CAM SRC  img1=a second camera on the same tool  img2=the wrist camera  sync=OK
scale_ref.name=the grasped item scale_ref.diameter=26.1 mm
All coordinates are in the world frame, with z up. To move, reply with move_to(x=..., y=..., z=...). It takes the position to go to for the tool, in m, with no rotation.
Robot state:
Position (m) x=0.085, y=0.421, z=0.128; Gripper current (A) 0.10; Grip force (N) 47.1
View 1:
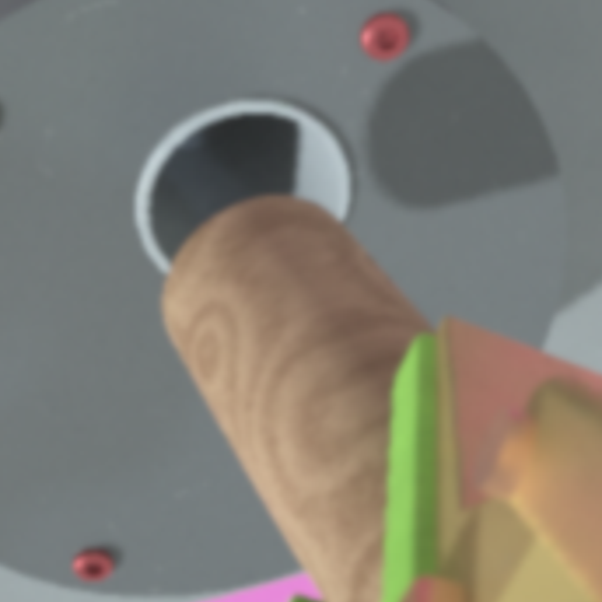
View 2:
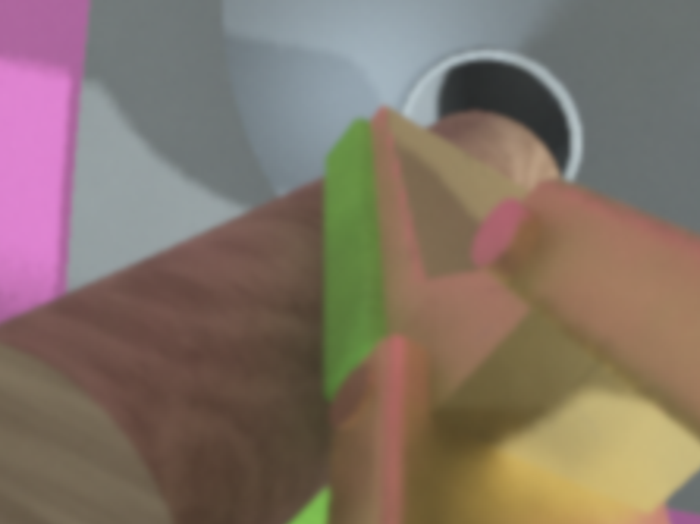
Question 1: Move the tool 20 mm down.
move_to(x=0.085, y=0.421, z=0.108)
